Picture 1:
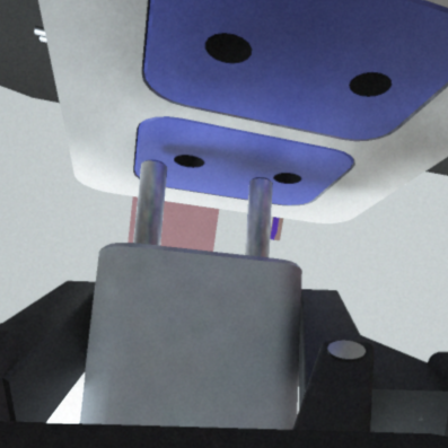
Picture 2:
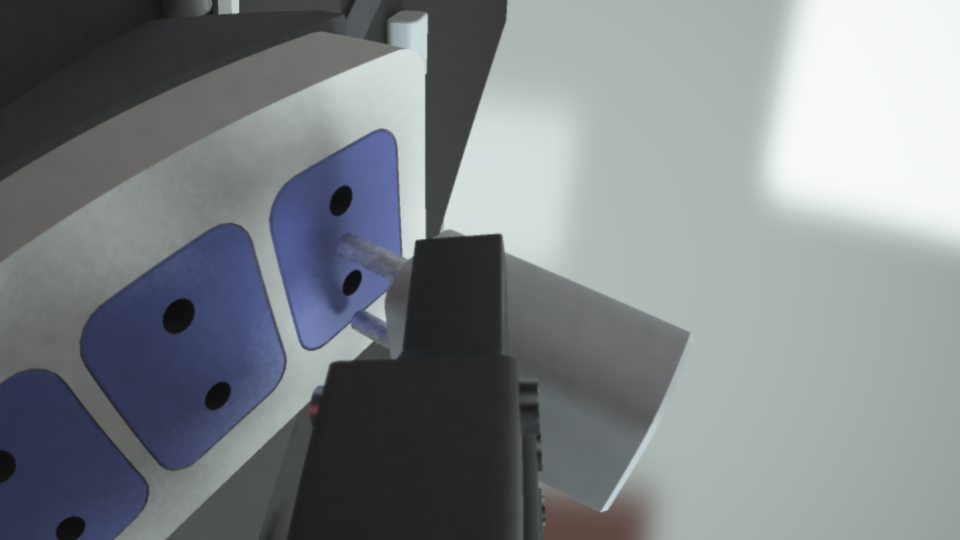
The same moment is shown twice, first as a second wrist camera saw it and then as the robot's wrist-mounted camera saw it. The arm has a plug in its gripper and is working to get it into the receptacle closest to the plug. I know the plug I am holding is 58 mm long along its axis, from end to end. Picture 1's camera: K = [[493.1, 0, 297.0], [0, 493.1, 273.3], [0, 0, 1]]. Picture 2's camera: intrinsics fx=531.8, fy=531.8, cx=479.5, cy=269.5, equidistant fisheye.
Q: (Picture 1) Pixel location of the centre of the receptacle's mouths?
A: (240, 170)
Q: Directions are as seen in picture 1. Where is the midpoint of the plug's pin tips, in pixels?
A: (209, 172)
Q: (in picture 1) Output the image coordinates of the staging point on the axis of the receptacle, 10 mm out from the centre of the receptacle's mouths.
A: (236, 220)
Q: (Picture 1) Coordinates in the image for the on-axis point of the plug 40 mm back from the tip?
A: (192, 402)
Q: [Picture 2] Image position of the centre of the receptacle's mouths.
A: (346, 244)
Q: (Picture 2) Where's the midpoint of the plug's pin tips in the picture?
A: (350, 283)
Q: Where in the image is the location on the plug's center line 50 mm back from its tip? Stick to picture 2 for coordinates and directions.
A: (603, 411)
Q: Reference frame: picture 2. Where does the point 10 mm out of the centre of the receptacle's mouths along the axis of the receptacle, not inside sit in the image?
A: (388, 265)
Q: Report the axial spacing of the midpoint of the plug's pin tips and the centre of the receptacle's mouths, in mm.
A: 3 mm
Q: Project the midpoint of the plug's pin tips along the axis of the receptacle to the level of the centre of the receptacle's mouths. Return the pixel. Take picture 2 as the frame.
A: (340, 277)
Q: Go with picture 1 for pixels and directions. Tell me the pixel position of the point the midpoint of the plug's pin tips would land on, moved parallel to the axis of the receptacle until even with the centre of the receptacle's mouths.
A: (210, 158)
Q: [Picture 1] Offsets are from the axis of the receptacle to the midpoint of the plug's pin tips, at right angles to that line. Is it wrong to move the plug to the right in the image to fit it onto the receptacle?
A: No
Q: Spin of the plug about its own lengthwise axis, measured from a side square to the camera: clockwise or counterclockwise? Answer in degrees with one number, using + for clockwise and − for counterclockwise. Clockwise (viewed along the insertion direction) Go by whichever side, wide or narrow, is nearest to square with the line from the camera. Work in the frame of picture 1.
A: 7
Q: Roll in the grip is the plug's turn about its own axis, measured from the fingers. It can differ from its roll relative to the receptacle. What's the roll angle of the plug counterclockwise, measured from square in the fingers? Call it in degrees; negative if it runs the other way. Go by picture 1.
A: -17
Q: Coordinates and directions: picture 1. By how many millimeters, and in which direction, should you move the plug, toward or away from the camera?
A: 4 mm away from the camera
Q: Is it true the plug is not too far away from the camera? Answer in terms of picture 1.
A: Yes
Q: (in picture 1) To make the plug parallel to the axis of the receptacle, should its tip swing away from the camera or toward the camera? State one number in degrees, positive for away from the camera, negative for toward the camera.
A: 1
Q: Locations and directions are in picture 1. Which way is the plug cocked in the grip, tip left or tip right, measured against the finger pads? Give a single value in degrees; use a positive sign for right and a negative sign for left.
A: 0
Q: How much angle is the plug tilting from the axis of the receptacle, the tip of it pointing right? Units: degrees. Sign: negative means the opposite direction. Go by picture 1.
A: 0
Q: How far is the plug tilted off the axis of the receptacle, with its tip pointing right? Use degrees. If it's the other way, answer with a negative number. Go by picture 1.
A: 0
